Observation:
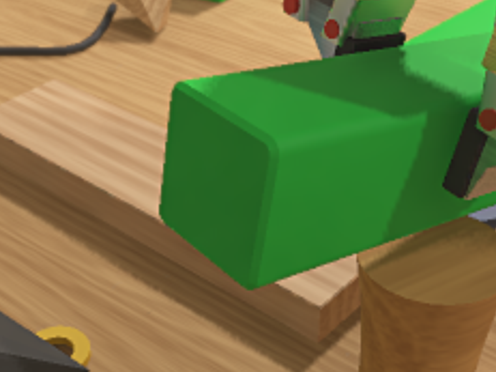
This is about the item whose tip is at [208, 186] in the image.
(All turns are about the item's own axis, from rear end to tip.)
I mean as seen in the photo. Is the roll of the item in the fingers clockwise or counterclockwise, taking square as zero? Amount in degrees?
Counterclockwise, 4°

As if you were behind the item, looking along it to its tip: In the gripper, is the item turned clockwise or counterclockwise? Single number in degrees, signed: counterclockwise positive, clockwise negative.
-4

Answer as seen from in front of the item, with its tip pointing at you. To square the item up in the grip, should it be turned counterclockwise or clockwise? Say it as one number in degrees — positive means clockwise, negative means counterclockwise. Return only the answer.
4
